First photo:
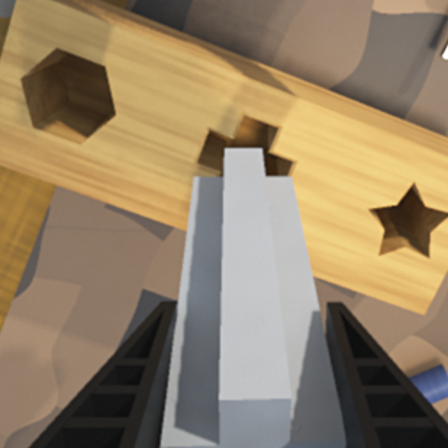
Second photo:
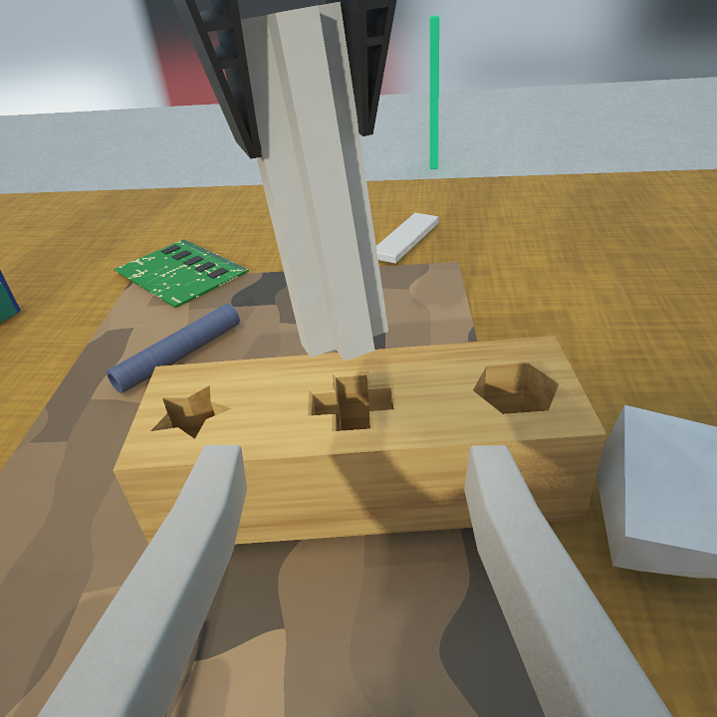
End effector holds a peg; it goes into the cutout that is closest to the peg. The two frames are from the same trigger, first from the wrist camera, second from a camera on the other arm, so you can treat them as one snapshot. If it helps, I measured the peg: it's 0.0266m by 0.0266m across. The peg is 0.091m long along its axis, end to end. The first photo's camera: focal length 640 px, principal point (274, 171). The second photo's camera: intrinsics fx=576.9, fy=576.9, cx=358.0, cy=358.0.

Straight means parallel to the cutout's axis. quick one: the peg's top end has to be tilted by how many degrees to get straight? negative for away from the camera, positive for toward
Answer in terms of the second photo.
+5.9°

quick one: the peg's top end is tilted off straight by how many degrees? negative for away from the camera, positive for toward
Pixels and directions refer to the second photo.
-5.9°

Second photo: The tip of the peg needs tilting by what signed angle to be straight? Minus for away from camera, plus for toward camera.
-5.9°

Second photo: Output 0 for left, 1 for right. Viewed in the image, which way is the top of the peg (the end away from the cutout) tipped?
0

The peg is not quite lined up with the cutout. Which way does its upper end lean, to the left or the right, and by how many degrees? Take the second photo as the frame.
To the left, 4.2°

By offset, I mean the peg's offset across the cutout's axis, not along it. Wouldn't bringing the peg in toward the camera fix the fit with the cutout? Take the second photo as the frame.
Yes

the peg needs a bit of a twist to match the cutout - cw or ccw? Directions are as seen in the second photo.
cw

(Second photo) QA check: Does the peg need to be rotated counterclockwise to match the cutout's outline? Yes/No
No

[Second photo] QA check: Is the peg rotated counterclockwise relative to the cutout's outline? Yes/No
Yes
